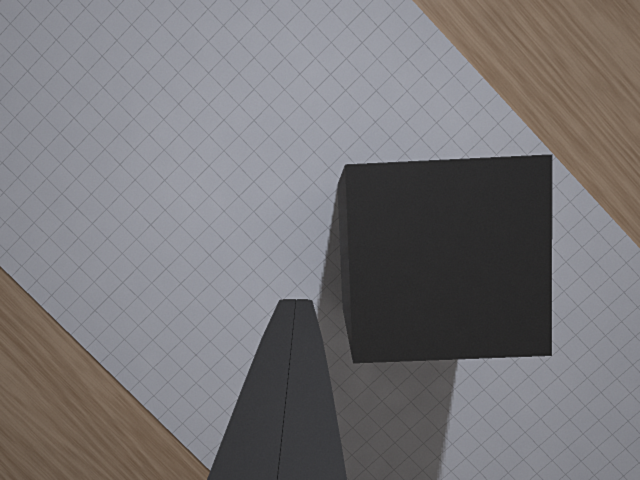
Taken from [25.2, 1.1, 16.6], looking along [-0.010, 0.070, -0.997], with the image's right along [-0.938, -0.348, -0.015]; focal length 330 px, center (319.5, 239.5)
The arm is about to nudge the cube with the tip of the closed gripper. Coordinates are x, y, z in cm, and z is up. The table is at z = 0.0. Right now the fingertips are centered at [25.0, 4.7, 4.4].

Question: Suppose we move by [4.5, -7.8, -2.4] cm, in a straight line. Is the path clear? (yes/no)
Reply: yes
